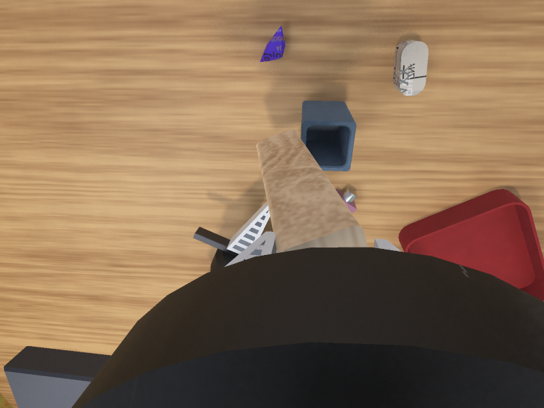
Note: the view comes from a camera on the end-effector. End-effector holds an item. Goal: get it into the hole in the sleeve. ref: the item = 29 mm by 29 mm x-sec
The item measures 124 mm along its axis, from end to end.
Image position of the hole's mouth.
(327, 147)

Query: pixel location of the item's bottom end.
(281, 154)

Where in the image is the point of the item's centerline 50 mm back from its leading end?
(293, 182)

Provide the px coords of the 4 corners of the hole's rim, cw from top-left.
(307, 125), (351, 126), (345, 167), (304, 165)

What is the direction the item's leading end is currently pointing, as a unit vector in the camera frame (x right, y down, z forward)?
[-0.11, -0.46, 0.88]

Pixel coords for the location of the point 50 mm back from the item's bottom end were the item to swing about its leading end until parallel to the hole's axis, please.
(276, 188)

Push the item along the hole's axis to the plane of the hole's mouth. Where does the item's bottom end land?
(281, 150)

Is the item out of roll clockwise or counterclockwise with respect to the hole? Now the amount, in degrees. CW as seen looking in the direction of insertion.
counterclockwise, 19°

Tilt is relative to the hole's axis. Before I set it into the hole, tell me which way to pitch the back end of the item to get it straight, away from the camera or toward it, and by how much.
Away from the camera by 3°

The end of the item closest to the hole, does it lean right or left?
It leans left.

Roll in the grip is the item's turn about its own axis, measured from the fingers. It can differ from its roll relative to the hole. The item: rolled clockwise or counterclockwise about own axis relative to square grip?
counterclockwise
